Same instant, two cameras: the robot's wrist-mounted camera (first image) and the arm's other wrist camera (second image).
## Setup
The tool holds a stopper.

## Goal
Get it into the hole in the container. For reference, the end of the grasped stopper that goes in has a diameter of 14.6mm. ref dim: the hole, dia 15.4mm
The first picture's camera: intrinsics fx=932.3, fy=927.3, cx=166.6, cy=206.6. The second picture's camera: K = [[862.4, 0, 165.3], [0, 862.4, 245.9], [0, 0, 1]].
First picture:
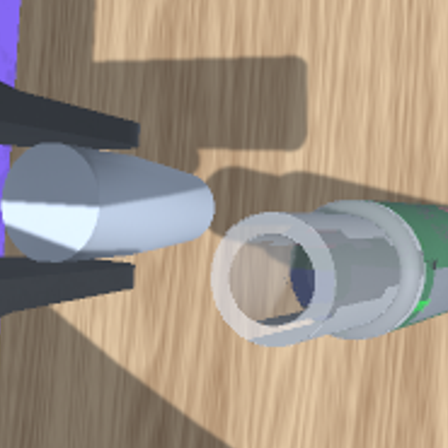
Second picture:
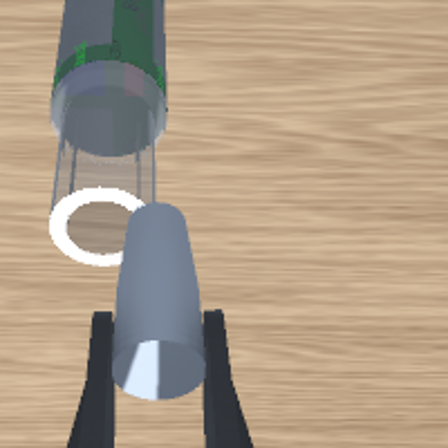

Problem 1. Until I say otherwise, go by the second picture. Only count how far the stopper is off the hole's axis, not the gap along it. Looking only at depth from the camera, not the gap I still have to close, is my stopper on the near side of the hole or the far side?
It's on the near side.
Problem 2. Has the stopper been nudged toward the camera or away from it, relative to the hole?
Toward it
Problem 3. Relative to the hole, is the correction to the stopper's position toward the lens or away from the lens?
Away from the lens
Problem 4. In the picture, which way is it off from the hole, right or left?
right
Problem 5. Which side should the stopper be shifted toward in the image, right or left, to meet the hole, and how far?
Left, 10.9 mm
